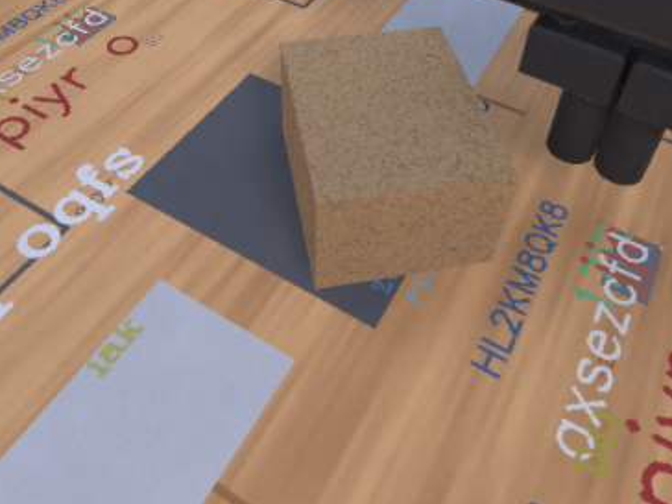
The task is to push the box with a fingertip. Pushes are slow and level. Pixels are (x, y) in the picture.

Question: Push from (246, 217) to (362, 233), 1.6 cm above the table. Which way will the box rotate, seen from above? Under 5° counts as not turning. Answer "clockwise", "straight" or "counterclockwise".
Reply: counterclockwise
